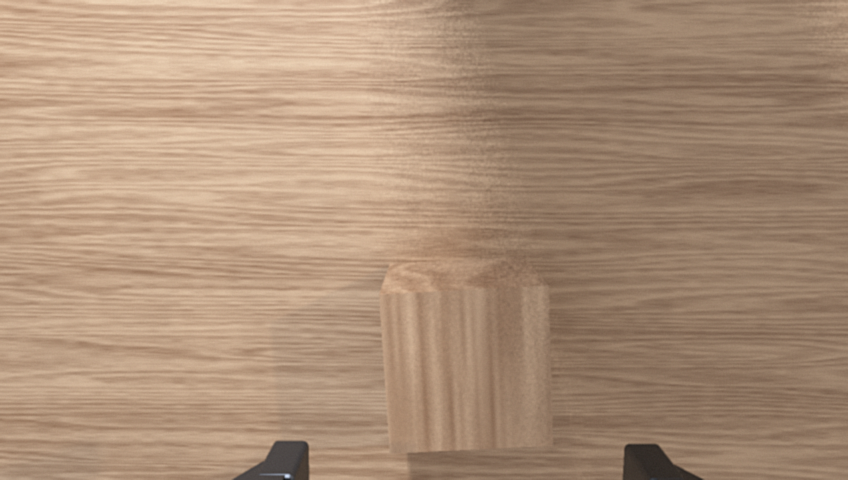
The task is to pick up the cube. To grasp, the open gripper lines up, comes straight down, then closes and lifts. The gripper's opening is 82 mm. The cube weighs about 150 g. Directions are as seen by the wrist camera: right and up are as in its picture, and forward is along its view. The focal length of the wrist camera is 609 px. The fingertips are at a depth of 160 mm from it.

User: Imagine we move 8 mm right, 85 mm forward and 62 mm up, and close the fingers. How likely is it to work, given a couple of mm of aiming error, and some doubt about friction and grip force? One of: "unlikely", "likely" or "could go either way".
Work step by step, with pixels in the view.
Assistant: Open fingertips: [369, 236] and [573, 237]
Their height above the table: 40 mm
Way in: clear.
Between the pads: nothing. They close 8 mm to the side of it.
Answer: unlikely
